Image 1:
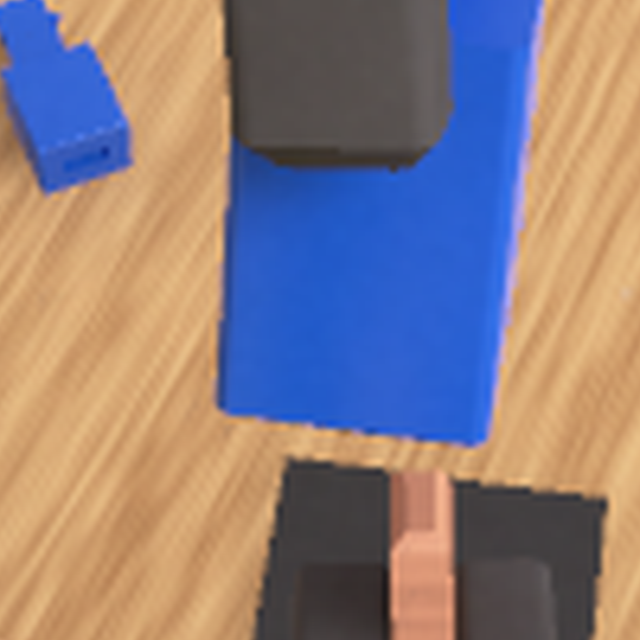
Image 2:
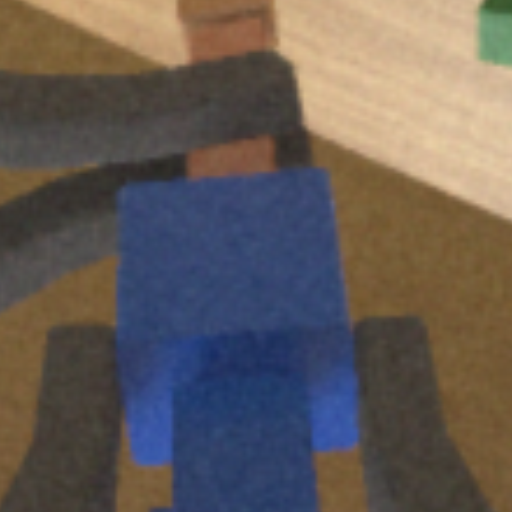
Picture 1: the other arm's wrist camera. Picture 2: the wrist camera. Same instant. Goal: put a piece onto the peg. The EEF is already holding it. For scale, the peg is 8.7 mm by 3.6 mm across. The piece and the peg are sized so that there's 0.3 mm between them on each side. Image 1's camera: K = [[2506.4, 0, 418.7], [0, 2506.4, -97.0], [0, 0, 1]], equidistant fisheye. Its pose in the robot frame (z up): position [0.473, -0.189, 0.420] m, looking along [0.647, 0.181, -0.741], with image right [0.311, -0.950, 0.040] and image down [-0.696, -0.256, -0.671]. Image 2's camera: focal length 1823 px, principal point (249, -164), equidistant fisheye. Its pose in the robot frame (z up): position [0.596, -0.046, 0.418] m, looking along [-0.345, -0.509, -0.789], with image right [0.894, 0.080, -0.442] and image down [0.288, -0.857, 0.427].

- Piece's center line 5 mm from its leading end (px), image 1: (378, 268)
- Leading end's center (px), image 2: (229, 236)
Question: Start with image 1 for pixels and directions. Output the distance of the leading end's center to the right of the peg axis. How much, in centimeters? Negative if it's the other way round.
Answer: -0.26
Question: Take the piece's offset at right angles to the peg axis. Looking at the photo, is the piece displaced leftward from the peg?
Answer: Yes
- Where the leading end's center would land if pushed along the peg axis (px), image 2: (228, 181)
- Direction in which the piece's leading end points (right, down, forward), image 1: [-0.08, 0.94, 0.32]
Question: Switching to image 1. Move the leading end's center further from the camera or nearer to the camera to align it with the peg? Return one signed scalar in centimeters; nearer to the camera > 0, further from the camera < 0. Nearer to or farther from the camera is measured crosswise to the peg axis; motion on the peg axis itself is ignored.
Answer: 0.00
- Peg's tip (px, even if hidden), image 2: (234, 203)
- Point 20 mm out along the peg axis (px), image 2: (238, 312)
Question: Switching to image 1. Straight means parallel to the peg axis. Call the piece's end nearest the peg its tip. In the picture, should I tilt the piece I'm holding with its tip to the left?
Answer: No
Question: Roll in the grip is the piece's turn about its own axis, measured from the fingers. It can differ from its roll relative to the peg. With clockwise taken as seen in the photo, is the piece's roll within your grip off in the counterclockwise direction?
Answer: Yes
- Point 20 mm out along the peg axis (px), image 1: (413, 196)
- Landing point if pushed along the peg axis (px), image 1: (376, 502)
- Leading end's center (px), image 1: (371, 346)
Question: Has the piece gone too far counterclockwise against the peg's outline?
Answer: No
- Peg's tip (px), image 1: (420, 500)
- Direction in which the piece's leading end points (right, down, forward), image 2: [-0.05, -0.42, 0.91]
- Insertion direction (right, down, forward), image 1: [0.02, 0.95, 0.32]
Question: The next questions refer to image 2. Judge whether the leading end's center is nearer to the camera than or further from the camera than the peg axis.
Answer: Nearer
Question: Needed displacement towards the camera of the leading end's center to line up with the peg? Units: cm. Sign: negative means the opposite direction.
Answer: -0.25
